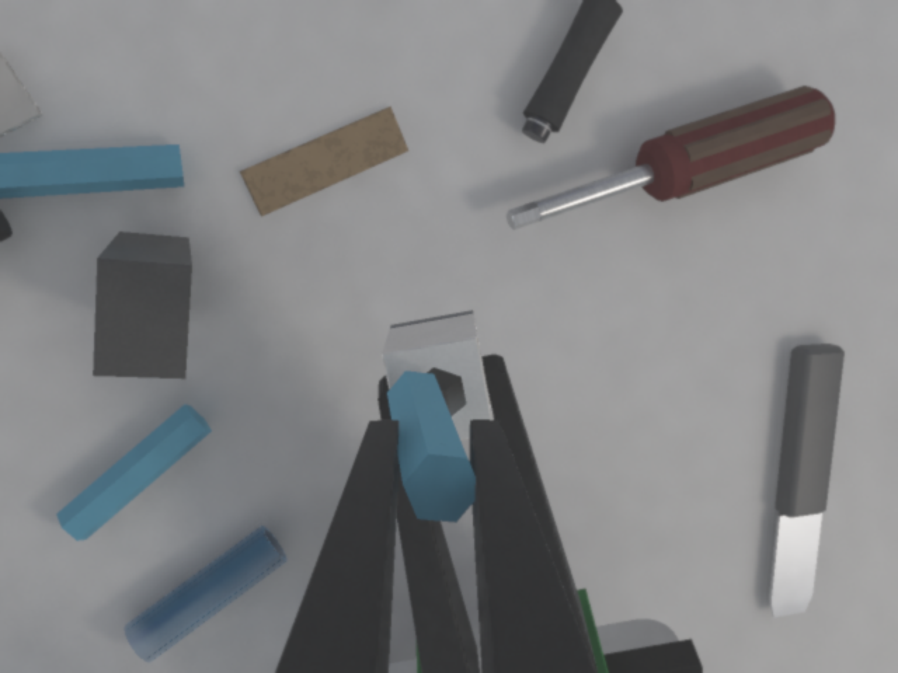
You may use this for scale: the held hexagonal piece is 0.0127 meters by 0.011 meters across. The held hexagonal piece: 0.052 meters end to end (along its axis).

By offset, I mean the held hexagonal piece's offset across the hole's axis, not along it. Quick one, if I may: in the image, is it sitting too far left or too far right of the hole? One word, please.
left
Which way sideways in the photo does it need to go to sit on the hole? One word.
right
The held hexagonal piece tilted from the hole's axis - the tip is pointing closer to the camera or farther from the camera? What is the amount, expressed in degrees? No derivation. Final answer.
1 degree farther
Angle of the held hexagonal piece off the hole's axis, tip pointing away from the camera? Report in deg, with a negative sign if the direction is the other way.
1
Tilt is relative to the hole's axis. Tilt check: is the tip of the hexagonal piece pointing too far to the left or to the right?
left
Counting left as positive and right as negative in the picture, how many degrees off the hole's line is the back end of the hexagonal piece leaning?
-7°
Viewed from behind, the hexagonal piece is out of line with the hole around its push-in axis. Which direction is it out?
Counterclockwise
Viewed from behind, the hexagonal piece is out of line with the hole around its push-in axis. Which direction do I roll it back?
Clockwise
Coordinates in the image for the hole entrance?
x=438, y=394
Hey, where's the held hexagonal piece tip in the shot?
x=415, y=396
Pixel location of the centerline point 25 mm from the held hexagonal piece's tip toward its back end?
x=426, y=433
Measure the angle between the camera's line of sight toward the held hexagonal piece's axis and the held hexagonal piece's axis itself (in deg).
17
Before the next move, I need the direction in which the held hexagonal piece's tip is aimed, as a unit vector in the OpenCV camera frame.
[-0.12, -0.21, 0.97]
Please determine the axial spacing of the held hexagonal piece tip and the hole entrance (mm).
2
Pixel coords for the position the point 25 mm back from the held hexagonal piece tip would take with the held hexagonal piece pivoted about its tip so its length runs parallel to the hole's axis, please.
x=410, y=435
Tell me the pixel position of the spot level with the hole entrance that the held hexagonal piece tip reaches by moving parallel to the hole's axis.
x=416, y=393
